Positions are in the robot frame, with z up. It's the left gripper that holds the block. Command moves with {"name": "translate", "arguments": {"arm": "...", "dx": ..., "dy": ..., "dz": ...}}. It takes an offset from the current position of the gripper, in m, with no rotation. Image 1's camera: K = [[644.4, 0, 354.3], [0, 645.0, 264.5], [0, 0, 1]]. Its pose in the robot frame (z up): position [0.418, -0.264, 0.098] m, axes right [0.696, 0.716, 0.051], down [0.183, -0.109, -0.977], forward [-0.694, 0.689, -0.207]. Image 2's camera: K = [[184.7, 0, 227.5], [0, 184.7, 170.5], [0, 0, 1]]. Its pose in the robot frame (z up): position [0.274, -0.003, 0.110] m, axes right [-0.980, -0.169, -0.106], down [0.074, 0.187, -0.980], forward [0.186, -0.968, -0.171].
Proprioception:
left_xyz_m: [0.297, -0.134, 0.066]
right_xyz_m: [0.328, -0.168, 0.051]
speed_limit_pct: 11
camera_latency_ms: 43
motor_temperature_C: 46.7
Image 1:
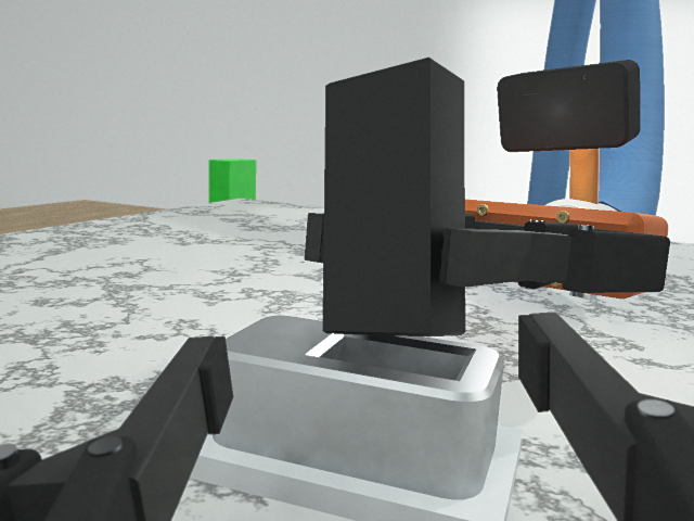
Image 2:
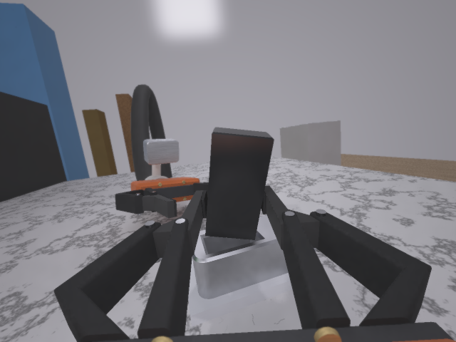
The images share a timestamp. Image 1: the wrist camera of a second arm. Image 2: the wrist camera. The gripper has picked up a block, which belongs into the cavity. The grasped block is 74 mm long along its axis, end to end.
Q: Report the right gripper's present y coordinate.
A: -0.168 m
